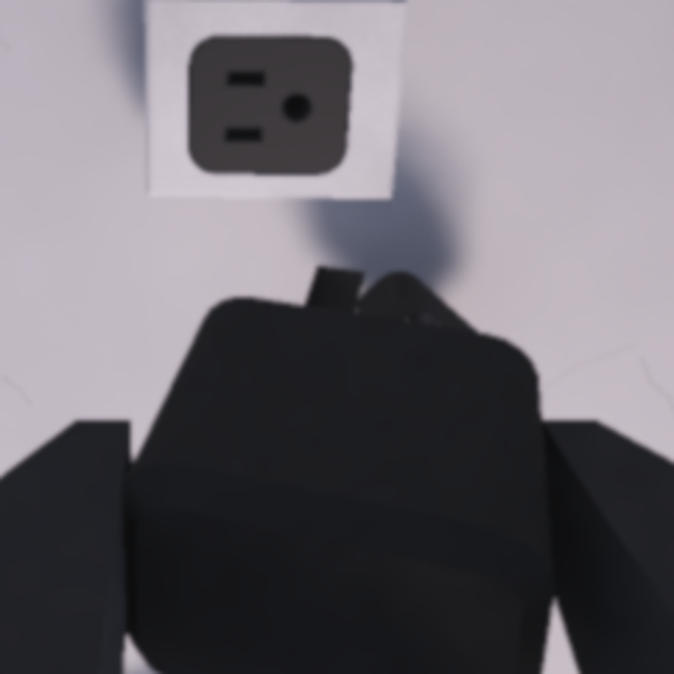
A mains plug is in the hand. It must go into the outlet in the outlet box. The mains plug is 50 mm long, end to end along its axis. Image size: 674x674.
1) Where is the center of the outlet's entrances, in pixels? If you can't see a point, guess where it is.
(269, 107)
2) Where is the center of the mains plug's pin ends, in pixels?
(377, 319)
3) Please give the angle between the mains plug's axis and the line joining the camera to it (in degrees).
33 degrees
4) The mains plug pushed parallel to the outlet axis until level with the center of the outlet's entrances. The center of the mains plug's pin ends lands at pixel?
(309, 92)
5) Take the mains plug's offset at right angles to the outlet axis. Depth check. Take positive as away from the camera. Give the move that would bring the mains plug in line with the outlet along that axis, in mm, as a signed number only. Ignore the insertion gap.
+1
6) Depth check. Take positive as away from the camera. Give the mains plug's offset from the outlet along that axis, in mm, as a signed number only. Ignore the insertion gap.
-1
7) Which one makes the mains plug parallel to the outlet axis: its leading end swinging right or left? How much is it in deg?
Left, 15 degrees
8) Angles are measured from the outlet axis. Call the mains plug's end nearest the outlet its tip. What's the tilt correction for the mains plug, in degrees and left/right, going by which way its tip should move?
15° left
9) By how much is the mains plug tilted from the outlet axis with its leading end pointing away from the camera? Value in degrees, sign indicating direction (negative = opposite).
5
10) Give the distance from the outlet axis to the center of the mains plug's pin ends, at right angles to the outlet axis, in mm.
9 mm
